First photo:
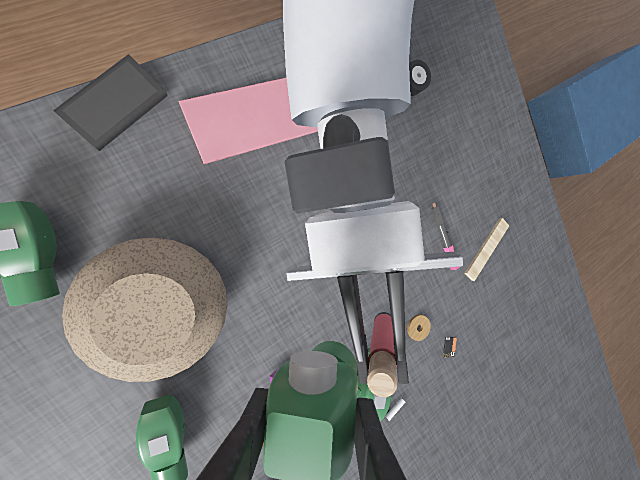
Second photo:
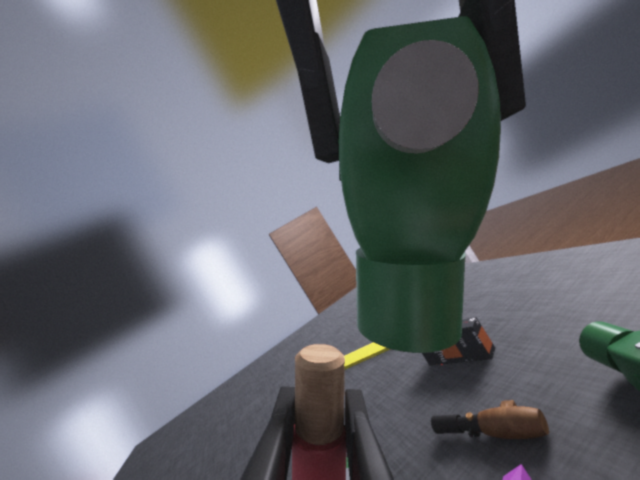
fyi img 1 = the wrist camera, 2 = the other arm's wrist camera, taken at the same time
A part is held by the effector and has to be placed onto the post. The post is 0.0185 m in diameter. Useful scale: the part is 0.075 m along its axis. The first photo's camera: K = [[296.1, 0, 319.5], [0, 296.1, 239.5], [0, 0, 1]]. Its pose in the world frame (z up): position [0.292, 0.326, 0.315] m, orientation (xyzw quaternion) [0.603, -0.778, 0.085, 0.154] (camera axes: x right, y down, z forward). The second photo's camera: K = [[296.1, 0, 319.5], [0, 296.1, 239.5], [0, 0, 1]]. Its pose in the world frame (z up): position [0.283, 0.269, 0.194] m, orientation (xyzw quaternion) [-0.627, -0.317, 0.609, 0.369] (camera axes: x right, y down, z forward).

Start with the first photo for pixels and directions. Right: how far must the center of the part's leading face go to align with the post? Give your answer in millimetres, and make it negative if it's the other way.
30.9

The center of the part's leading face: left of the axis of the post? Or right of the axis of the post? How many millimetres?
left, 30.9 mm

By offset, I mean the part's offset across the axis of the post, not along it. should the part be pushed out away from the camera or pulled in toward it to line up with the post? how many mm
pushed out away from the camera, 11.5 mm

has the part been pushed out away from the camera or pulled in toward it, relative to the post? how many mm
pulled in toward the camera, 11.5 mm

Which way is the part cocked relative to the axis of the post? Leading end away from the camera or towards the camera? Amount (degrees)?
away, 6°
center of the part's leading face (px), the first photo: (331, 366)
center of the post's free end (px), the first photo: (381, 384)
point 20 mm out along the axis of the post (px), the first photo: (381, 402)
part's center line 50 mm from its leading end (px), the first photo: (313, 410)
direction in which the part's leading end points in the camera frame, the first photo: [0.19, 0.05, 0.98]
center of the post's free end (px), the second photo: (319, 352)
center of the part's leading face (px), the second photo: (406, 326)
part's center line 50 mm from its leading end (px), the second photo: (409, 149)
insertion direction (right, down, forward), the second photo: [-0.01, 1.00, 0.09]
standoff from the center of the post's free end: 18.7 mm
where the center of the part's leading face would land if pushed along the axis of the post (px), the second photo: (404, 386)
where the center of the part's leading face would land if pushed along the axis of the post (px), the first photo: (337, 353)

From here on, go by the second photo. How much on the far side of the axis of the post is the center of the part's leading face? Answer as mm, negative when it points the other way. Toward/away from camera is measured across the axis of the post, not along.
-17.4

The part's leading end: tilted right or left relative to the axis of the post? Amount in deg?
right, 2°

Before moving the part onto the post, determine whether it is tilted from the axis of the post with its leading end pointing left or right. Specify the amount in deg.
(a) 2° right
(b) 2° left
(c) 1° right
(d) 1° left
a
